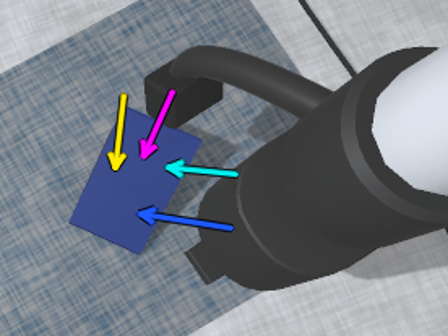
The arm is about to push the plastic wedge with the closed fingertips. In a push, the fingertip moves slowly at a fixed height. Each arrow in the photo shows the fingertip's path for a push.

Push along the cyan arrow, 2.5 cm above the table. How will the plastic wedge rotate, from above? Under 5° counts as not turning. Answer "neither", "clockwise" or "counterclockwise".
neither
